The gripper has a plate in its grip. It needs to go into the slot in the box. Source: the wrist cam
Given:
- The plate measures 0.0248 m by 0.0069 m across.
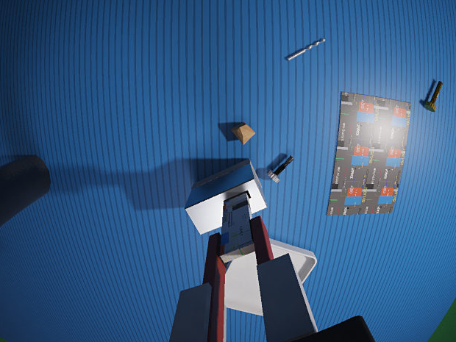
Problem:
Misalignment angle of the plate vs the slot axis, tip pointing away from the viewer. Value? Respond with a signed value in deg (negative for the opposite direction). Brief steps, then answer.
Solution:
Tip at [236, 200]
50 mm back along its center line: [237, 225]
If it were straight, that would be at [237, 225]
The difference has a component of 0.0 px away from the viewer
At about 1.08 px/mm, that's 0.0 / 1.08 = 0.0 mm
Its rear end leans asin(0.0 / 50) = 0° that way
So: 0
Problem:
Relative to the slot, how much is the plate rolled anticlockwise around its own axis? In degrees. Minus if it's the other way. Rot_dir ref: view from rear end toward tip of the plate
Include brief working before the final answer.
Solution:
Across its tip, its midline runs from [224, 205] to [247, 195]
Matched to the slot, that would run from [224, 205] to [247, 195]
So it's rolled about 0°
So: 0
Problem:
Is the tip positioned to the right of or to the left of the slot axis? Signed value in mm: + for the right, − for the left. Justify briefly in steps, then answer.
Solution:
Tip at [236, 200], slot at [237, 199]
Gap along the axis ≈ 1.9 mm
Pushed straight in, it lands at [236, 199]
Its miss has a component of 1.1 px to the left
Scale that way ≈ 1.01 px/mm
Offset = 1.1 / 1.01 = 1.1 mm
So: -1.1
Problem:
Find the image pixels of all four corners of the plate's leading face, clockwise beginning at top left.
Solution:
[223, 202], [246, 192], [249, 198], [226, 208]
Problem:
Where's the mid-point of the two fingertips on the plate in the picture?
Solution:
[237, 233]
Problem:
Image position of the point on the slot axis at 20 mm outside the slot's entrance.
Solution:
[237, 208]
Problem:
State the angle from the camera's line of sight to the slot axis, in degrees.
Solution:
24°
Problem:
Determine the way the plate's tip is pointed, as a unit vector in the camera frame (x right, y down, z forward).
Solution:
[-0.01, -0.30, 0.95]
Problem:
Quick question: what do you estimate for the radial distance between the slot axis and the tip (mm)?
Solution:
1.1 mm
